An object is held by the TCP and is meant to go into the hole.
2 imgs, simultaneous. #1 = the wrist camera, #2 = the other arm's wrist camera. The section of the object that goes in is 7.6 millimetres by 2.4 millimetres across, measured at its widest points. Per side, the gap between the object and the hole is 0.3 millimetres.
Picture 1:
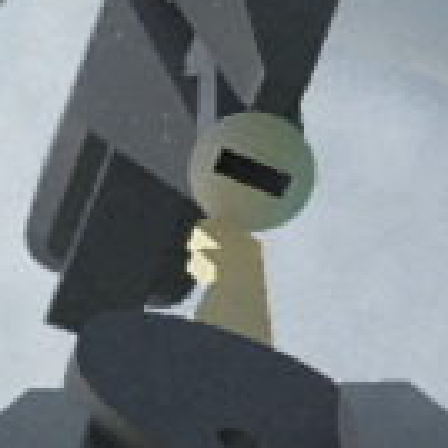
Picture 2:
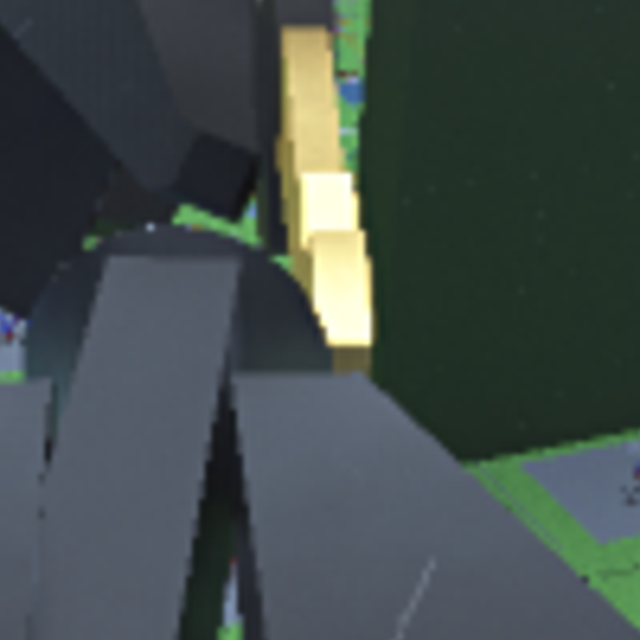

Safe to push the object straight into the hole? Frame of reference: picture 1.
No. Tilt the object's back end 6° farther from the camera, pivoting on its tip. Move the object 0.003 m right and 0.006 m closer to the camera. Then guide it straight in.
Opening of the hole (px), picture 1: x=252, y=173
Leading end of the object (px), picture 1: x=223, y=230
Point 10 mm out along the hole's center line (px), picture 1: x=254, y=210
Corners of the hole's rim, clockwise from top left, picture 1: x=222, y=146, x=293, y=176, x=281, y=199, x=211, y=170
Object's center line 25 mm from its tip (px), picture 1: x=227, y=314
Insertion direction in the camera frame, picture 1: [-0.05, -0.56, 0.83]
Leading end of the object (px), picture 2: x=342, y=365
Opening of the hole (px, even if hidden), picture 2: x=177, y=371
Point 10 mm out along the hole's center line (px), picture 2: x=195, y=283
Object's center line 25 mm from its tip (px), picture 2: x=311, y=155
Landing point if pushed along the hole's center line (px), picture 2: x=342, y=368
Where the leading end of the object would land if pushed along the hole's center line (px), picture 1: x=223, y=229
